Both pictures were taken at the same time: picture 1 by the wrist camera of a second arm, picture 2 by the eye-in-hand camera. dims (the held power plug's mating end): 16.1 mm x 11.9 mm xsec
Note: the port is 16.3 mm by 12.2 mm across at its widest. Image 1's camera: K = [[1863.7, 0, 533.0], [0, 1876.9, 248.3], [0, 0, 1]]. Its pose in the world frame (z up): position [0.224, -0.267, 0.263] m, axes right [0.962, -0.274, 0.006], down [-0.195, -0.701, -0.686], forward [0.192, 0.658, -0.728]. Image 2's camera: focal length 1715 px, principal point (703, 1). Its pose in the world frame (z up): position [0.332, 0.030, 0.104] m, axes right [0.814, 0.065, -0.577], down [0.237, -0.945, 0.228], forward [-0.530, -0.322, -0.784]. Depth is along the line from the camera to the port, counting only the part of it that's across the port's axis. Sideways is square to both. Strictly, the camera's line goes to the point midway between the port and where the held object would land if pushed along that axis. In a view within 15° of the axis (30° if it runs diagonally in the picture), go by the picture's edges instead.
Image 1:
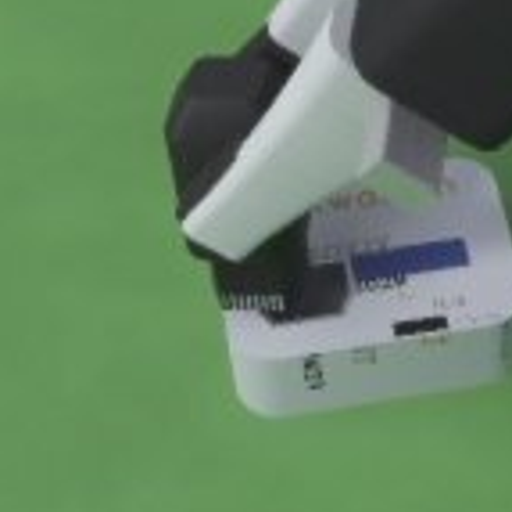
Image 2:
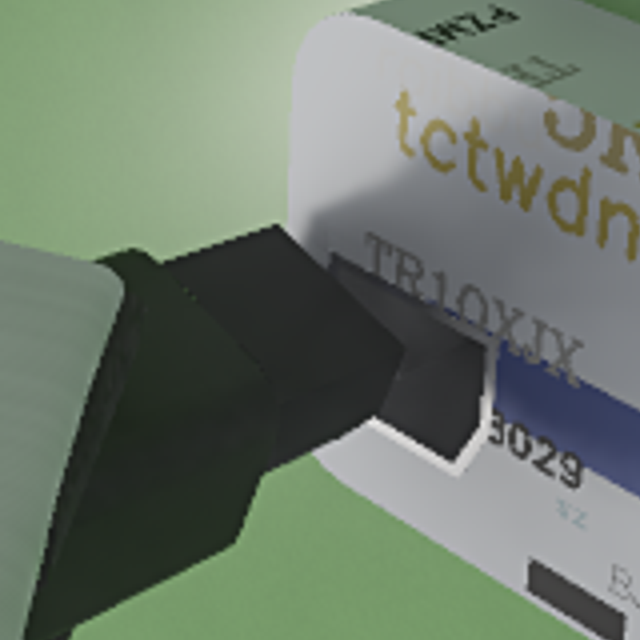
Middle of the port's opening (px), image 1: (303, 292)
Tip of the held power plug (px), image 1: (260, 288)
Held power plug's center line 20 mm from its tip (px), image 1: (246, 202)
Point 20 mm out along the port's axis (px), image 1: (293, 213)
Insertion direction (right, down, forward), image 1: [-0.01, 0.69, 0.73]
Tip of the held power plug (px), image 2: (321, 338)
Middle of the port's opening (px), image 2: (406, 370)
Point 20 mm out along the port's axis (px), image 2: (205, 482)
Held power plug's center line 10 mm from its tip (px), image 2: (223, 379)
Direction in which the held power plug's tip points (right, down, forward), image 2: [0.57, -0.15, 0.80]
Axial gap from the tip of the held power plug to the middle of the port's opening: 2 mm
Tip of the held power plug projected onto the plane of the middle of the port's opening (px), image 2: (342, 327)
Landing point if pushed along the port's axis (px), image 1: (262, 296)

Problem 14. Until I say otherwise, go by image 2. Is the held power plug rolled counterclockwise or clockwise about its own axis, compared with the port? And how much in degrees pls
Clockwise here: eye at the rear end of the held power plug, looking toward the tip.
16° clockwise

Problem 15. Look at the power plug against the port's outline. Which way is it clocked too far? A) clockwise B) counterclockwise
A

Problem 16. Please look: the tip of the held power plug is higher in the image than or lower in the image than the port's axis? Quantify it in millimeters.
5 mm higher

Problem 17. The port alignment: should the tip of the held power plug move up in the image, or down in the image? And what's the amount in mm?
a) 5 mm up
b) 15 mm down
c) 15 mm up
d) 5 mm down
d

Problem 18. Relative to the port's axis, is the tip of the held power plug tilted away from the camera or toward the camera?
Away

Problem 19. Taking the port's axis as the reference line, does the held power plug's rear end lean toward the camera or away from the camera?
Toward

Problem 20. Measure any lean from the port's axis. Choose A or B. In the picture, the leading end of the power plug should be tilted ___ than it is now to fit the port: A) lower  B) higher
B

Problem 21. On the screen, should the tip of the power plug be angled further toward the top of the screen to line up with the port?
Yes

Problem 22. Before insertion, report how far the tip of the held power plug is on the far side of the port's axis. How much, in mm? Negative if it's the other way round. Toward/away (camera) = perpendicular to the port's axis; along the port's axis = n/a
5

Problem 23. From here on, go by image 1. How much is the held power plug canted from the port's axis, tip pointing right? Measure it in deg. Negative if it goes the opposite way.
1
